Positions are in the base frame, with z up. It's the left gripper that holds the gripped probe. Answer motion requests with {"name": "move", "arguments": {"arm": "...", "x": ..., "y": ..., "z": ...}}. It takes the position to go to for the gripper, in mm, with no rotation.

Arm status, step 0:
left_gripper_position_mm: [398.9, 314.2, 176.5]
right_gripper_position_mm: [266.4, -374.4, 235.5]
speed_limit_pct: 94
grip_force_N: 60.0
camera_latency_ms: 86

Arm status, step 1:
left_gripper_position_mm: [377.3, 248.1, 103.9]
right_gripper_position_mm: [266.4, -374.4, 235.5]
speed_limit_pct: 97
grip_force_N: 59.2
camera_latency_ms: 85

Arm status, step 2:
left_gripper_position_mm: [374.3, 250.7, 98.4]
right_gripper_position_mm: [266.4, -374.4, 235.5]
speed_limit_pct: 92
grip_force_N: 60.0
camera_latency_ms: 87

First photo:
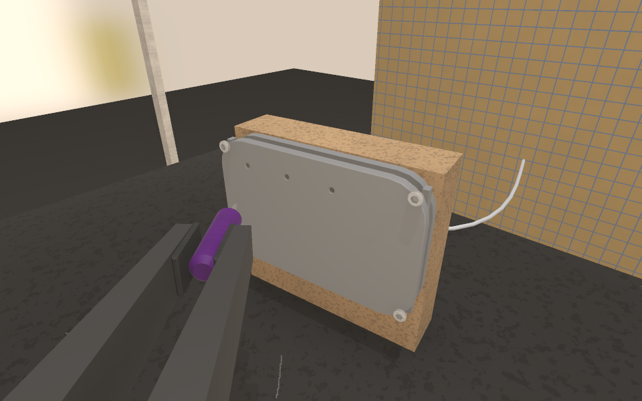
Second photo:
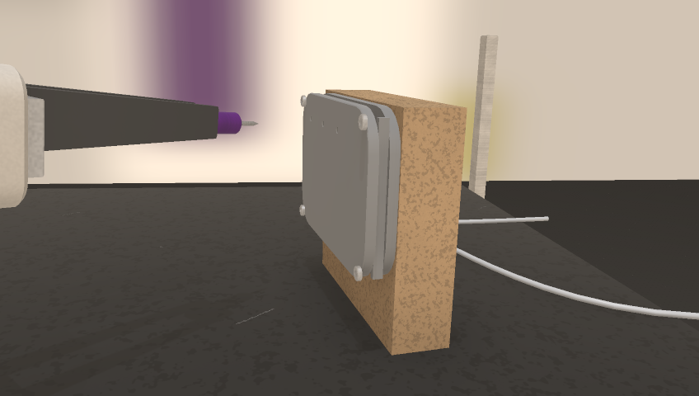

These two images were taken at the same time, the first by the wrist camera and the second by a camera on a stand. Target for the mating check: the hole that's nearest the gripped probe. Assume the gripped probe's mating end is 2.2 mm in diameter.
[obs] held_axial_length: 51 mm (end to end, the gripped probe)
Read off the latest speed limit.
92%
